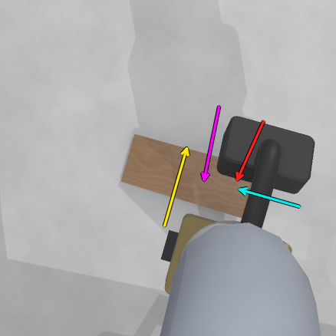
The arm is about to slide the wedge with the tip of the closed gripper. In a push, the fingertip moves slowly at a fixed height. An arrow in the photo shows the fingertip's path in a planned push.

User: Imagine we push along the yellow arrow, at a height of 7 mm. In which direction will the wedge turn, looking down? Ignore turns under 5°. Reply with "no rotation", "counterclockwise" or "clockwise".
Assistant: clockwise
